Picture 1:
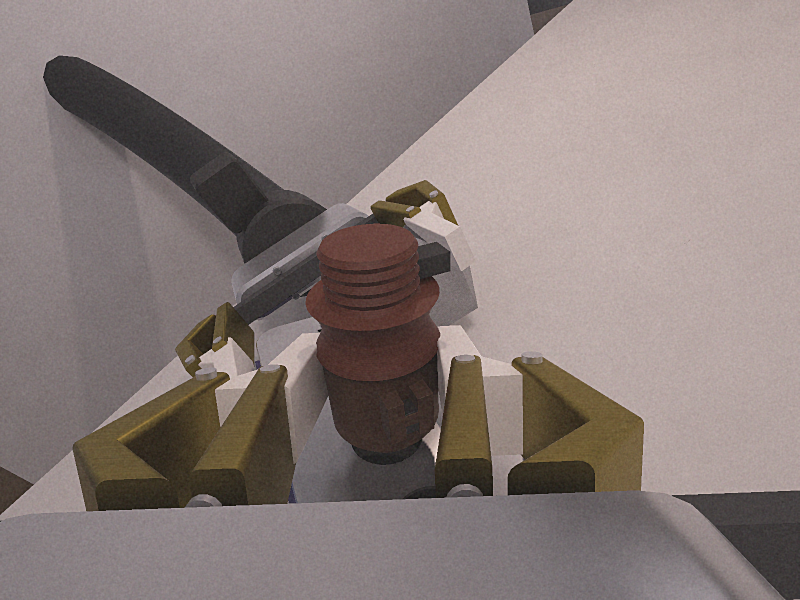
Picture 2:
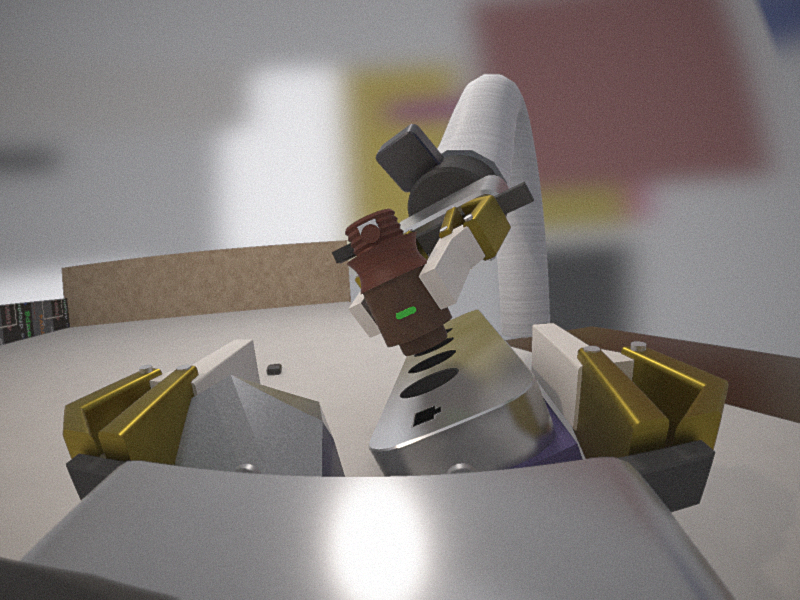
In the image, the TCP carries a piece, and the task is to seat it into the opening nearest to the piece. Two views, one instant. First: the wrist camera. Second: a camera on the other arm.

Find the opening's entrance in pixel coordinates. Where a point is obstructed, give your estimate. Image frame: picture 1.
[386, 434]
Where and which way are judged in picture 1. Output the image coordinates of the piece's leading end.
[387, 425]
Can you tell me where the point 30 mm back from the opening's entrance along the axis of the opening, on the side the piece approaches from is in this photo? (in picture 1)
[379, 368]
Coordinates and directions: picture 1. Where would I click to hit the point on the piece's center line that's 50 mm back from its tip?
[373, 299]
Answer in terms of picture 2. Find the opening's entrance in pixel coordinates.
[431, 361]
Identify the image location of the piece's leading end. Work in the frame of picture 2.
[426, 345]
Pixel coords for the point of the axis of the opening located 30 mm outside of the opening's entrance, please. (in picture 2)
[406, 305]
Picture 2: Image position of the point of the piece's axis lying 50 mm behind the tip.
[383, 252]
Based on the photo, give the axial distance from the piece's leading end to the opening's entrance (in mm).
8 mm
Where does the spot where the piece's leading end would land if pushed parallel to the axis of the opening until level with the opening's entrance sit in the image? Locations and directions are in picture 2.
[432, 359]
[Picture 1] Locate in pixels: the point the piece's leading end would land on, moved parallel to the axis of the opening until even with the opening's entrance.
[389, 441]
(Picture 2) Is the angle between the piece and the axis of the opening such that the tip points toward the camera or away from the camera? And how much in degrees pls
0 deg
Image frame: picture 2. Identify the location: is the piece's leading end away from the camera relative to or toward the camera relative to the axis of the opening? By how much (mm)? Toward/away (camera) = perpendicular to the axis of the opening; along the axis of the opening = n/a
Away, 3 mm
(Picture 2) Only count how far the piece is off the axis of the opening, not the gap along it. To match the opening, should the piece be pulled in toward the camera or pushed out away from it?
Pulled in
